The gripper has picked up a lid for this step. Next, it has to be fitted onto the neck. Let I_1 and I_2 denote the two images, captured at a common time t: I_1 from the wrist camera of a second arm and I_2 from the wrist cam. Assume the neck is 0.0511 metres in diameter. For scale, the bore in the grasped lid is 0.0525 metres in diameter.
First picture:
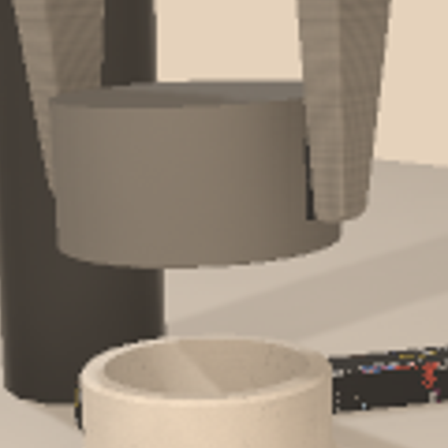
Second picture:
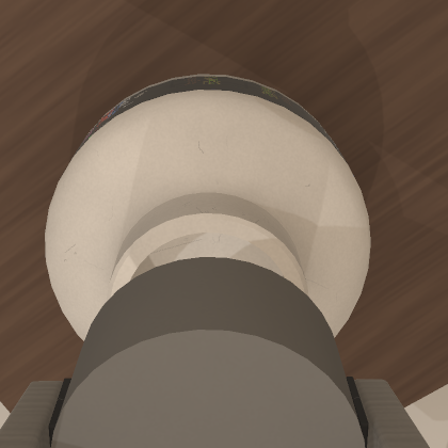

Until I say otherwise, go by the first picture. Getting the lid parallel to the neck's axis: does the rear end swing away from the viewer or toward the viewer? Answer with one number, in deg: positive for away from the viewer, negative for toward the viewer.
0
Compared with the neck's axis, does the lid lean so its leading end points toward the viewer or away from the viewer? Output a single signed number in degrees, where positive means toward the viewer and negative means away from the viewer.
0
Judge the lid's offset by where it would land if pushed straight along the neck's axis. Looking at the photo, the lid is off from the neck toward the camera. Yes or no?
Yes
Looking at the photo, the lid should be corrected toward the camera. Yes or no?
No
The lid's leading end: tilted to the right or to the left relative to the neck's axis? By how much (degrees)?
right, 1 degree
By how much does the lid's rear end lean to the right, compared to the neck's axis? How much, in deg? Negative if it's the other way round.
-1
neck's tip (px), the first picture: (206, 364)
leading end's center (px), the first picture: (199, 240)
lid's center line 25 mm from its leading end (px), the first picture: (194, 113)
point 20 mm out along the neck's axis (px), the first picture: (203, 268)
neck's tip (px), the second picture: (208, 310)
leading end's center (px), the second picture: (210, 375)
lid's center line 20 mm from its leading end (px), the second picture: (208, 437)
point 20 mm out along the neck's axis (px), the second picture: (208, 354)
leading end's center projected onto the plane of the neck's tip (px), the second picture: (209, 315)
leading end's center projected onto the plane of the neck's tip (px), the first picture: (203, 366)
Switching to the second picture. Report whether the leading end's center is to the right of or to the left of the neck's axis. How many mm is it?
right, 0.5 mm
